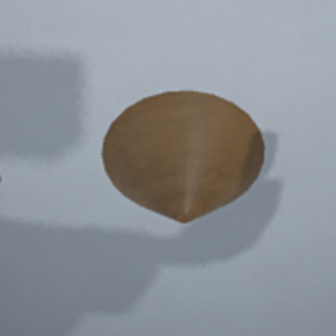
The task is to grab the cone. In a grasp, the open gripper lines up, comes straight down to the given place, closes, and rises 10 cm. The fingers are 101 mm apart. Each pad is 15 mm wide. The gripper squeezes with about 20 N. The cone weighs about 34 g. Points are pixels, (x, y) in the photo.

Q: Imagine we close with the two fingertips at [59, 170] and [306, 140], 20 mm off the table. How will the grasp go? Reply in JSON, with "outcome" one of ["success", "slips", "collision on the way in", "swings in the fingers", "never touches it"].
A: {"outcome": "slips"}
